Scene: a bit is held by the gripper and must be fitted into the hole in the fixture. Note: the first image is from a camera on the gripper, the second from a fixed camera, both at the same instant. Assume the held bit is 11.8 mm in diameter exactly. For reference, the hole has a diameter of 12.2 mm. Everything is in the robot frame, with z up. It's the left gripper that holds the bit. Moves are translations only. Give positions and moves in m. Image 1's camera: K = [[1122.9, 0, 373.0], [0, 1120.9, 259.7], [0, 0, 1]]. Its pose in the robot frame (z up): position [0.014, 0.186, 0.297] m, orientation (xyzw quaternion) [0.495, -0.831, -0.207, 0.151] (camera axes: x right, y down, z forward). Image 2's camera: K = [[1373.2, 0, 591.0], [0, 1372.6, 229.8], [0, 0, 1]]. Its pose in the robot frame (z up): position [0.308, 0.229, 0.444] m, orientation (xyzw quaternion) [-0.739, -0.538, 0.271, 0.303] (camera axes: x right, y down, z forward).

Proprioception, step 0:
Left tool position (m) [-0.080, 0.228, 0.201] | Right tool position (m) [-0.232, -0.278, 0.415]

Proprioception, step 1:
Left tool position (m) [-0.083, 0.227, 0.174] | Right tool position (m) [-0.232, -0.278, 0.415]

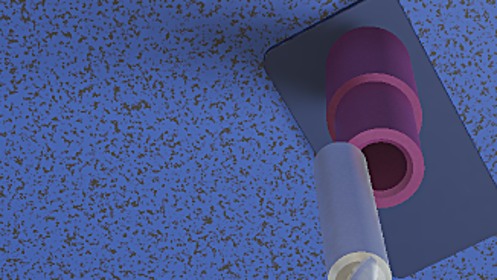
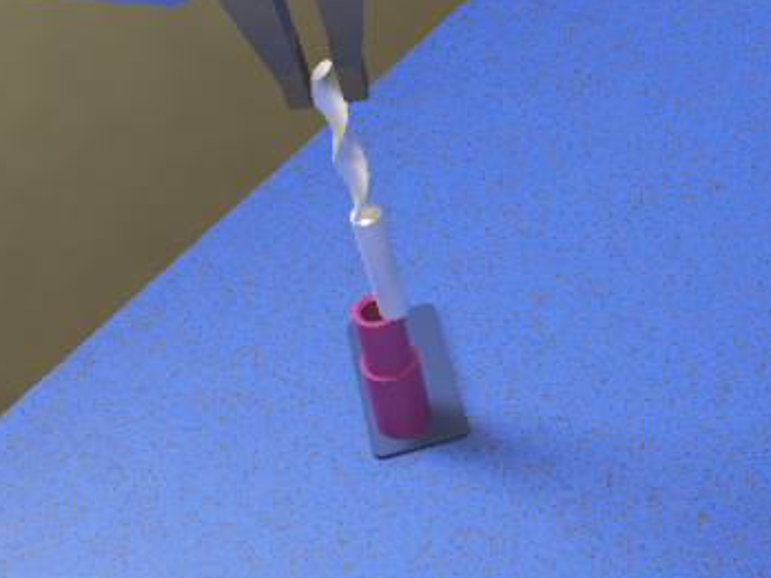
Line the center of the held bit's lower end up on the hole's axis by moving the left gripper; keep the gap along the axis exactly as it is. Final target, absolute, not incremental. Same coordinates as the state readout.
[-0.089, 0.220, 0.174]
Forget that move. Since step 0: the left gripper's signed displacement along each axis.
[-0.003, -0.001, -0.027]
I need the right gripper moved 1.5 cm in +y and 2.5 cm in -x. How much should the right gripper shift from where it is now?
[-0.025, 0.015, 0.000]
